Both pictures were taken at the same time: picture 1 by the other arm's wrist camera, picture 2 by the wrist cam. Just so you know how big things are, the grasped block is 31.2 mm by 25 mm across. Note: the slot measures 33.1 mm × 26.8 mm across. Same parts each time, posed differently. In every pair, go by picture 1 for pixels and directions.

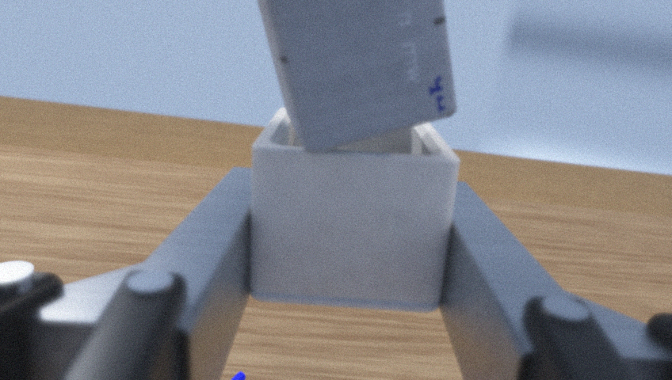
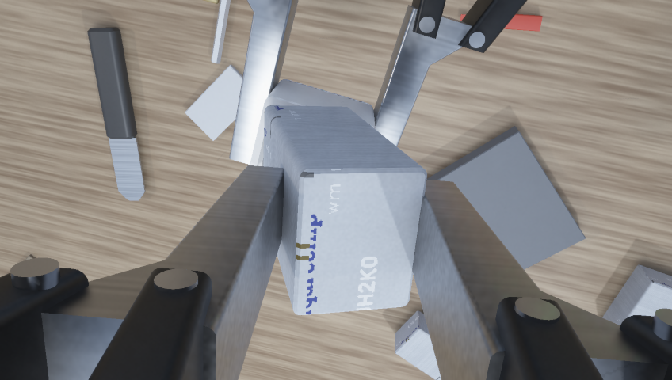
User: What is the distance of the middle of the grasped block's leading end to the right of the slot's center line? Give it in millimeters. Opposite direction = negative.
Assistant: 1

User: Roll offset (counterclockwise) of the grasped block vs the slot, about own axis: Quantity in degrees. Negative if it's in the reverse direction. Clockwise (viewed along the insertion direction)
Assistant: 12

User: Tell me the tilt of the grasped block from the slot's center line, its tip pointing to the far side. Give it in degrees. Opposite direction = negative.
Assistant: 6

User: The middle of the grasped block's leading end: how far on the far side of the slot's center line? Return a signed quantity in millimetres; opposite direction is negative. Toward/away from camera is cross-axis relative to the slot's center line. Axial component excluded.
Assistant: -6

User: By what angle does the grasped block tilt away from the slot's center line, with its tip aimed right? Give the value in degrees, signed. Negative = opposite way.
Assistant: 16
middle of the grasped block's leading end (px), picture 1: [361, 113]
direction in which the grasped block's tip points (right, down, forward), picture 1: [0.22, 0.90, 0.39]

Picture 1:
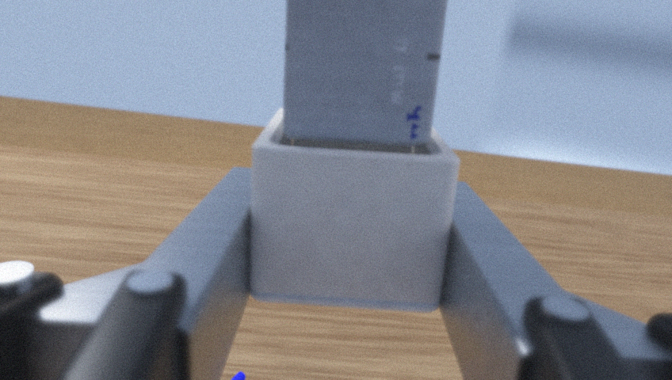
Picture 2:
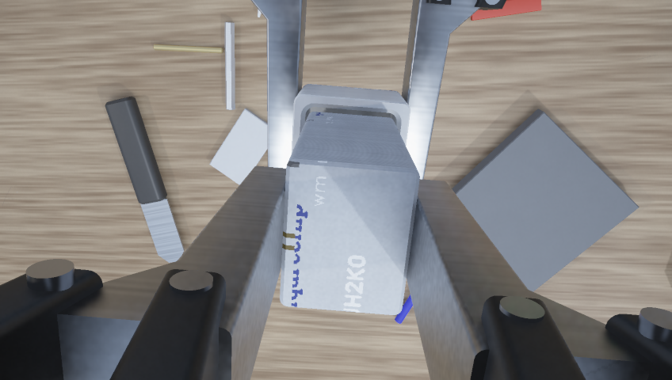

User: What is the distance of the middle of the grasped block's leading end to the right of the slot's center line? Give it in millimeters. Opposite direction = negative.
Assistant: 0

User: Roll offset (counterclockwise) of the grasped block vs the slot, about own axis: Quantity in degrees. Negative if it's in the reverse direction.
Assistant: 0

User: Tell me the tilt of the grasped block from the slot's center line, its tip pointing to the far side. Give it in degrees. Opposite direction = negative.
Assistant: 0

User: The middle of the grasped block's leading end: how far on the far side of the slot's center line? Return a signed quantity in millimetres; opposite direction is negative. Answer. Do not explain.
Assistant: 0

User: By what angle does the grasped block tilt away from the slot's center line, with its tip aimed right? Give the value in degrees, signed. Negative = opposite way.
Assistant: 0
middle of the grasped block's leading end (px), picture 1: [354, 125]
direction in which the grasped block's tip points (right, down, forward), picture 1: [-0.06, 0.95, 0.32]

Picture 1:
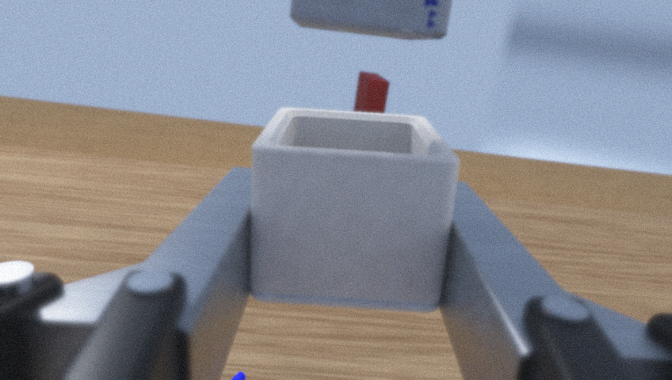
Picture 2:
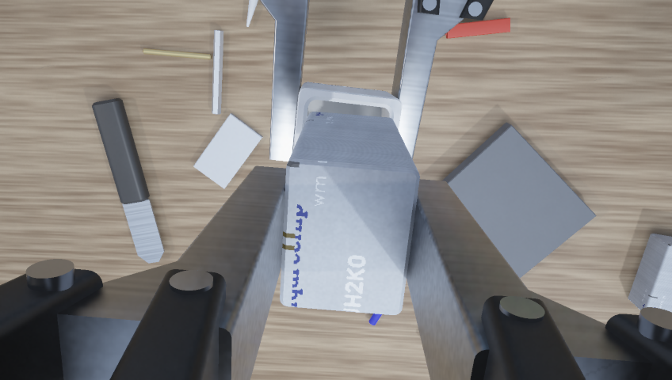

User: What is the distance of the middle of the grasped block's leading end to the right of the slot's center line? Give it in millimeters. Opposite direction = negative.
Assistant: 0

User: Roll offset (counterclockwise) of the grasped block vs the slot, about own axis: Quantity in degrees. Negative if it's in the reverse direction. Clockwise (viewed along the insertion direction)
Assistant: 2

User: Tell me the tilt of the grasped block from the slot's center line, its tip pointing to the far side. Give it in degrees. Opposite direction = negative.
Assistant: -3

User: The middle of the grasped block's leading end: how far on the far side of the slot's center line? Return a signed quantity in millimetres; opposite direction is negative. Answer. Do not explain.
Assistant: 0

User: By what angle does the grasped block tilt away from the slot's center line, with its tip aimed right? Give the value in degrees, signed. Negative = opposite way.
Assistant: -3
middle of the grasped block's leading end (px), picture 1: [361, 32]
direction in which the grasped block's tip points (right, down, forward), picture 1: [-0.11, 0.96, 0.27]
